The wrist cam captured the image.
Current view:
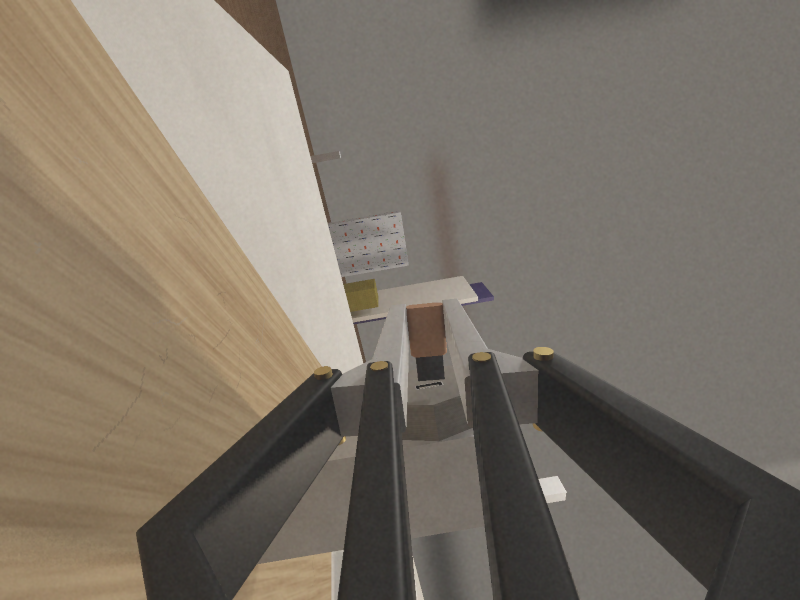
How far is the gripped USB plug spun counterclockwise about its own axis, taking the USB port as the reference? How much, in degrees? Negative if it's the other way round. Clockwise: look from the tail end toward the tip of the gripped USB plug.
-5

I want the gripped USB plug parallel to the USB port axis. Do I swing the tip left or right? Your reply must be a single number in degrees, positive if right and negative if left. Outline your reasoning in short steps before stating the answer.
Tip at [431, 378]
30 mm back along its center line: [425, 314]
If it were straight, that would be at [420, 313]
The difference has a component of 4.4 px right
At about 2.28 px/mm, that's 4.4 / 2.28 = 1.9 mm
Its tail end leans asin(1.9 / 30) = 4° that way, so its tip points left
Final answer: +4

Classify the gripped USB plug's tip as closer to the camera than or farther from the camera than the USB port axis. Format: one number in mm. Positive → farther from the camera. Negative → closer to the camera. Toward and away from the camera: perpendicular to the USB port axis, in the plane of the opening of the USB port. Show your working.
Tip at [431, 378], USB port at [428, 385]
Gap along the axis ≈ 6.0 mm
Pushed straight in, it lands at [433, 391]
Its miss has a component of 6.3 px closer to the camera
Scale that way ≈ 0.73 px/mm
Offset = 6.3 / 0.73 = 8.6 mm
Final answer: -8.6

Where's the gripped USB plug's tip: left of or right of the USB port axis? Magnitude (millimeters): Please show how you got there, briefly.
Tip at [431, 378], USB port at [428, 385]
Gap along the axis ≈ 6.0 mm
Pushed straight in, it lands at [433, 391]
Its miss has a component of 3.4 px right
Scale that way ≈ 2.14 px/mm
Offset = 3.4 / 2.14 = 1.6 mm
Final answer: right, 1.6 mm

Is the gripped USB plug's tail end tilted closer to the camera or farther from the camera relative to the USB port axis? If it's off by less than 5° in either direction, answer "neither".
closer

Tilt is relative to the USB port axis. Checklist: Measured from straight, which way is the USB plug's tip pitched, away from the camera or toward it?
The tip is pitched 7° away from the camera.
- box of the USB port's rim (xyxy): [415, 381, 442, 389]
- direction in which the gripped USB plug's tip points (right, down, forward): [0.11, 0.98, 0.19]
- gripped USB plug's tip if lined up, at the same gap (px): [426, 373]
